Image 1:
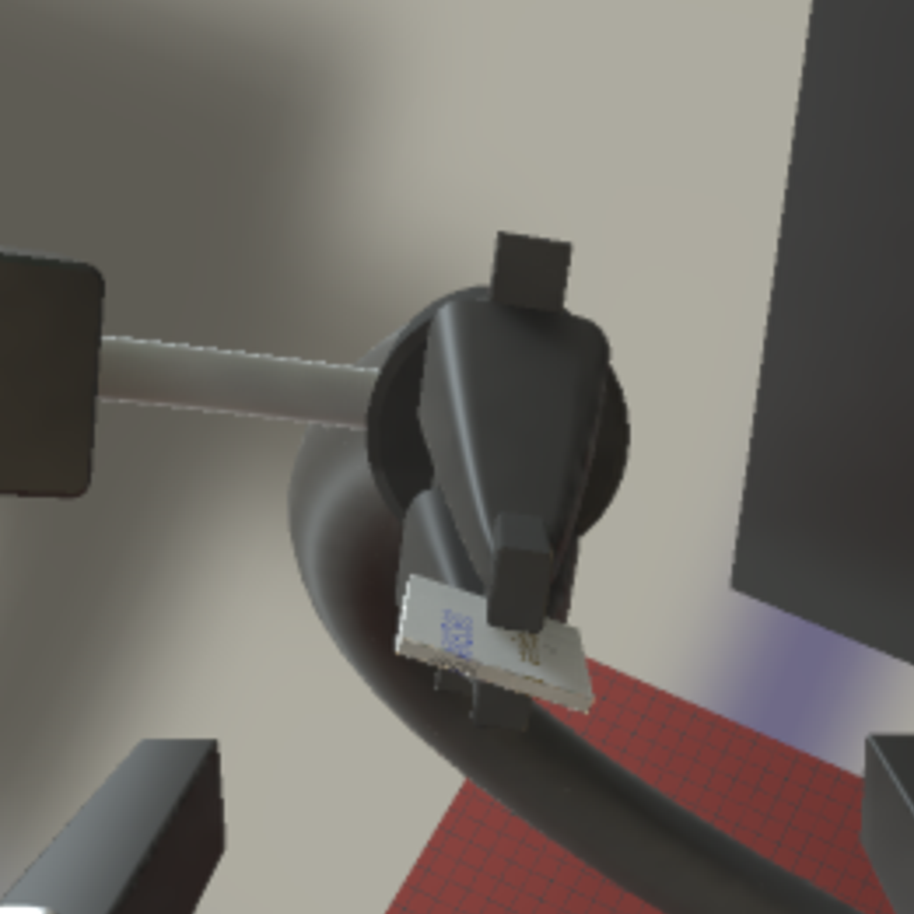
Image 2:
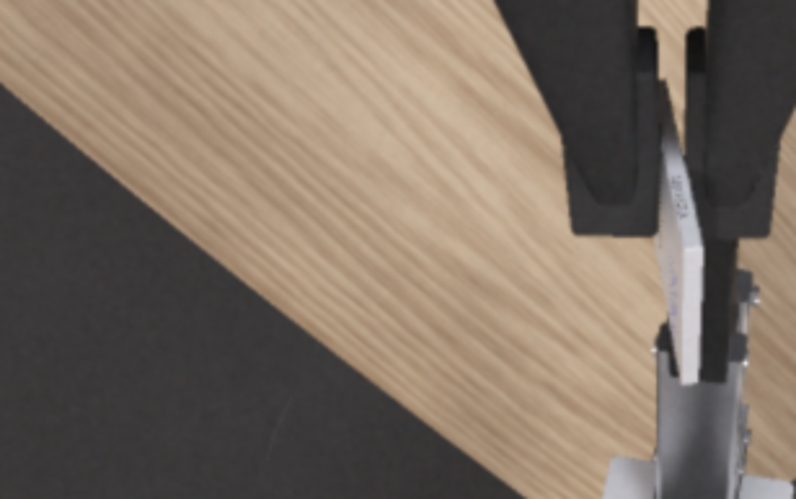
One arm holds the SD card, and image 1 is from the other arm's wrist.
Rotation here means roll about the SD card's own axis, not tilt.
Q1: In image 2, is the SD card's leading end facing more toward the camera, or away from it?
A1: Away
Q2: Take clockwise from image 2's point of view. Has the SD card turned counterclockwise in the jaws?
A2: Yes
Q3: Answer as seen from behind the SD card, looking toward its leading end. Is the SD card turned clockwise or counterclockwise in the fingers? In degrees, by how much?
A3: Counterclockwise, 10°
